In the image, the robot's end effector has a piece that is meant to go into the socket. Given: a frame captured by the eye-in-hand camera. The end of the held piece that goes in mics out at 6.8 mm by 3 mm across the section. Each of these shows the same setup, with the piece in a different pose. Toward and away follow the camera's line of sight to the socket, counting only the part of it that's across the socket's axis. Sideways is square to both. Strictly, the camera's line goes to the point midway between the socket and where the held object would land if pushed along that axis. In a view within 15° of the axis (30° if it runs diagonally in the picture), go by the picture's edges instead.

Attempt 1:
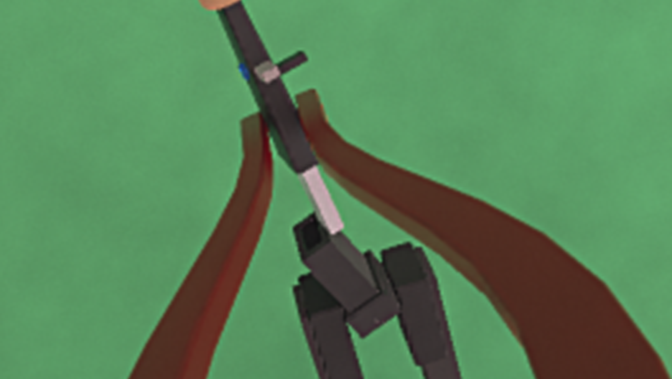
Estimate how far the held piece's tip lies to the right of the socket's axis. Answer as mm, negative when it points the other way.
4
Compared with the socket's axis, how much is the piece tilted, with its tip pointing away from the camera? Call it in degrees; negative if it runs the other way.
-4.0
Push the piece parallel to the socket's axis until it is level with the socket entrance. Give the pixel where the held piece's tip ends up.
(338, 232)

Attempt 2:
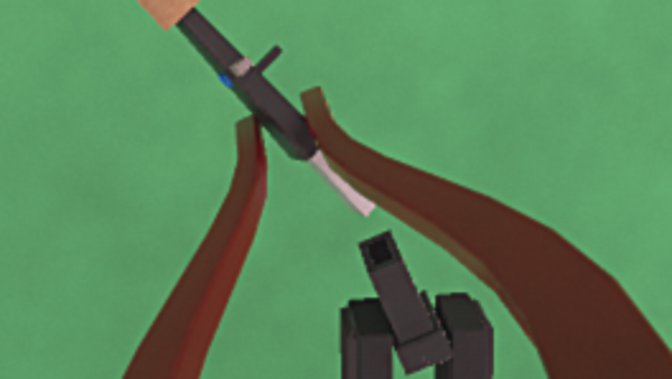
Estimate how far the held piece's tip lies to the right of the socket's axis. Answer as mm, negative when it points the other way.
1
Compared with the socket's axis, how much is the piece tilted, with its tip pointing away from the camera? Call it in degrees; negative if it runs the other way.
-10.8
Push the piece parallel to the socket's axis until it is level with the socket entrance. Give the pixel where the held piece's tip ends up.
(390, 264)

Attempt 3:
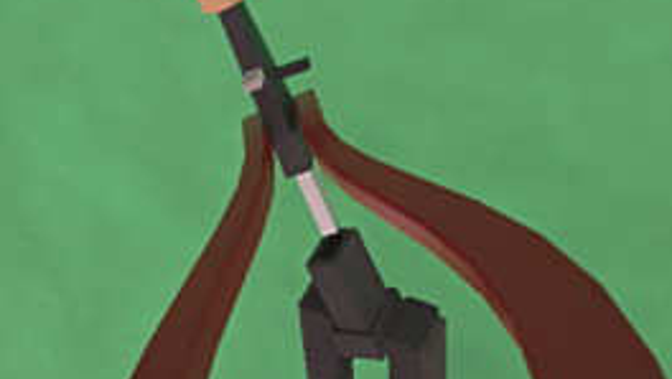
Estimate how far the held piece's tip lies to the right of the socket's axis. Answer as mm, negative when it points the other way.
2
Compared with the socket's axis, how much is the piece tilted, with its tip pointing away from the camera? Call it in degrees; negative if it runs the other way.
-0.1
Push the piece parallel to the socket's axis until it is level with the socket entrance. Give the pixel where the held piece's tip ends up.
(346, 256)

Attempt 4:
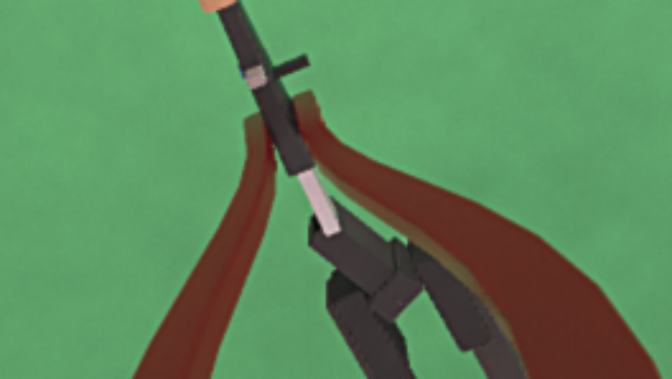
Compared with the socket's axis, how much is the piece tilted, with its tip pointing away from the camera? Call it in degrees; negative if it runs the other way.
15.5
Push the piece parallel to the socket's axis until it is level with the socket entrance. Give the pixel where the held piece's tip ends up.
(336, 227)

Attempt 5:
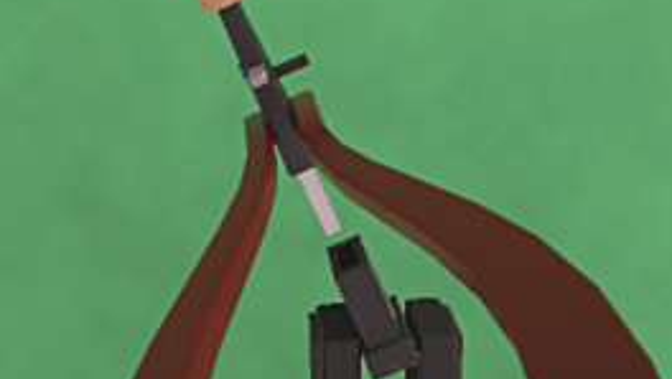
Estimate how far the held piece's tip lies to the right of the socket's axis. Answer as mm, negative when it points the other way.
0
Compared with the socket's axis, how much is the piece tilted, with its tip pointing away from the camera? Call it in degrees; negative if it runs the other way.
0.0
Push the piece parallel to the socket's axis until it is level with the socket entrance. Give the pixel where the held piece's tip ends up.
(346, 256)

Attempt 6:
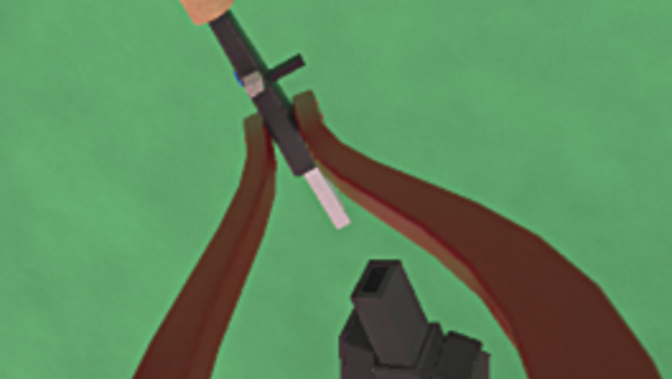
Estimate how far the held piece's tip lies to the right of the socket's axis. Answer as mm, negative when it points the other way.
-1
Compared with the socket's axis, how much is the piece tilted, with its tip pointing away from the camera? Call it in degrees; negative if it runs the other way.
3.0
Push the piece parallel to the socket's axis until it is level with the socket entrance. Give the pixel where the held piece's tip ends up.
(372, 284)

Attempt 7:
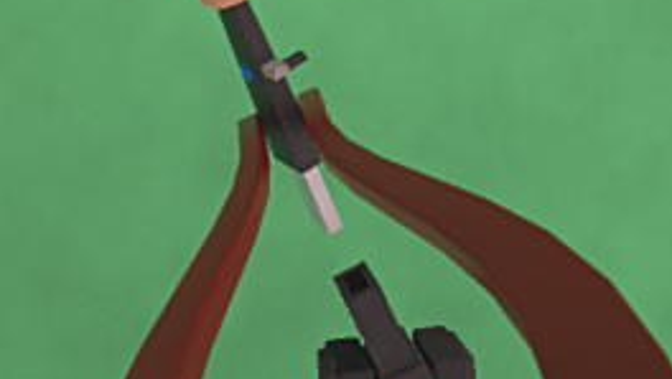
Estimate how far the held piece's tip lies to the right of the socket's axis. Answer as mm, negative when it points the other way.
0
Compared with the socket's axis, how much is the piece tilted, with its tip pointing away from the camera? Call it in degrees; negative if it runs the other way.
6.1
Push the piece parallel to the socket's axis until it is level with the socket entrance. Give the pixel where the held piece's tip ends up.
(352, 276)

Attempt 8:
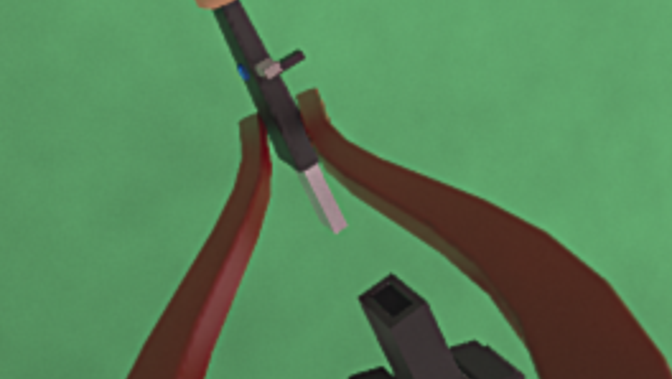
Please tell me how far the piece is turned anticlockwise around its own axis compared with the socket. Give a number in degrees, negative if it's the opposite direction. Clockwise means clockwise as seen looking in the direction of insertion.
0.4
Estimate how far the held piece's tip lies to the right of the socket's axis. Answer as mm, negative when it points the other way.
-3
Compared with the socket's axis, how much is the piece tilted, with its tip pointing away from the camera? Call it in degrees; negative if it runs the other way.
-0.4
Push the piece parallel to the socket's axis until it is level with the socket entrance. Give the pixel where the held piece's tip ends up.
(334, 225)
